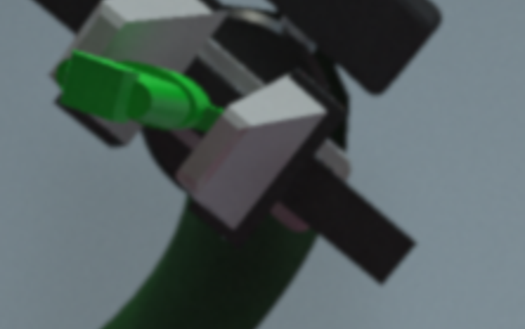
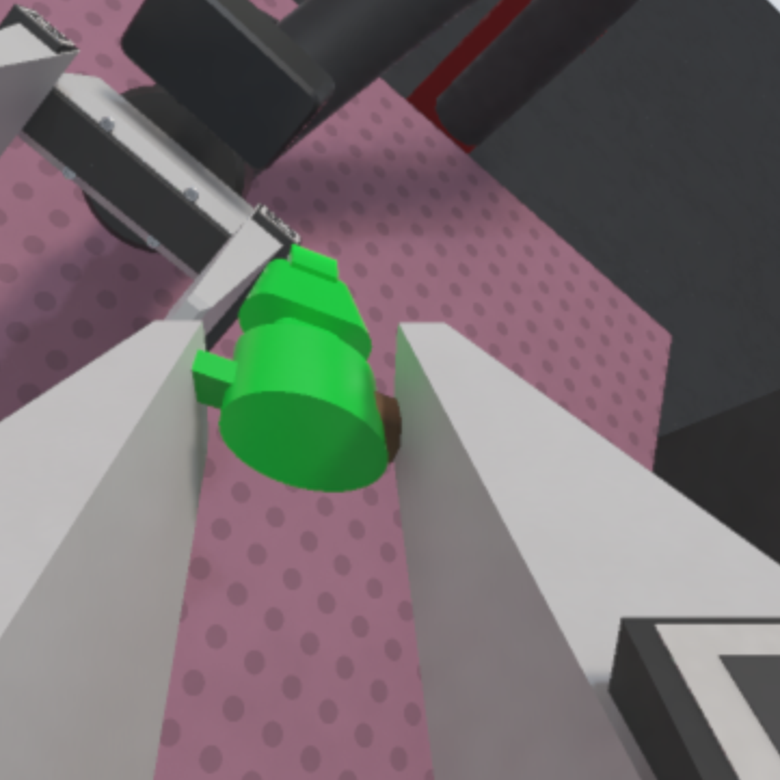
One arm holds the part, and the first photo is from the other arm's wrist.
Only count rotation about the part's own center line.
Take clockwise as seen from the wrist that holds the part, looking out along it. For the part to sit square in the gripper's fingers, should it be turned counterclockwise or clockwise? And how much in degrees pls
21° counterclockwise
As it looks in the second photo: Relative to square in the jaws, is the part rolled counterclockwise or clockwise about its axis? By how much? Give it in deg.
21° clockwise
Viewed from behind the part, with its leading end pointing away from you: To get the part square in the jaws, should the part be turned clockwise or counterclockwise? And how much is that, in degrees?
21° counterclockwise
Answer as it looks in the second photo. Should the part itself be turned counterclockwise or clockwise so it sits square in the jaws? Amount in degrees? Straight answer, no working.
21° counterclockwise
